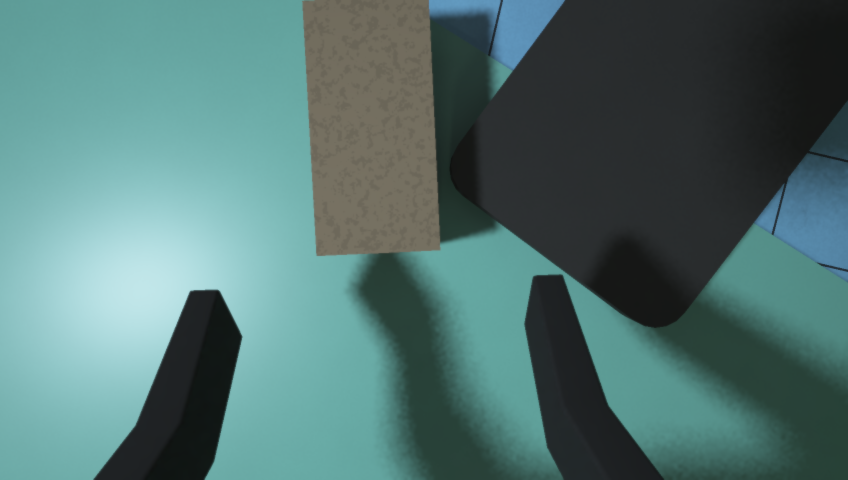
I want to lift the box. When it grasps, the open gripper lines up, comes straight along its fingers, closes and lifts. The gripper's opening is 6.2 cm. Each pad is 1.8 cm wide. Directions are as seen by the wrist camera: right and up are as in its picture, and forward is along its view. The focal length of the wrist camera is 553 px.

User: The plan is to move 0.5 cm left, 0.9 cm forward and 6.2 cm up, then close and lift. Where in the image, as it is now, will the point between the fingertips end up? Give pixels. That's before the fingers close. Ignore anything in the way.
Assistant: (362, 30)

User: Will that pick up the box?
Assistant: No

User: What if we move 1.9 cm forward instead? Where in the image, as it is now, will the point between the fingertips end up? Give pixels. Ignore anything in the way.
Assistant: (386, 298)

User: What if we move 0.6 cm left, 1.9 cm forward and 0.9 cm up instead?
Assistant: (362, 262)
